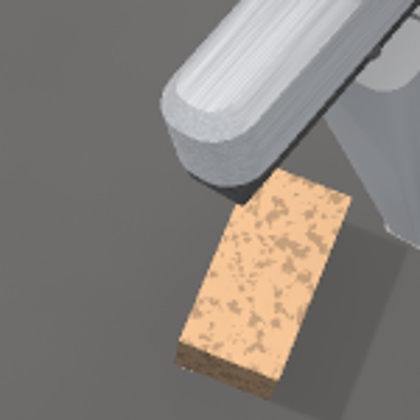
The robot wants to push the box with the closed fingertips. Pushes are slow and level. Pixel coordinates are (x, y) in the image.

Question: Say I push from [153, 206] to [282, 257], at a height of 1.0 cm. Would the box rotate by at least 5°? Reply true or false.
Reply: true
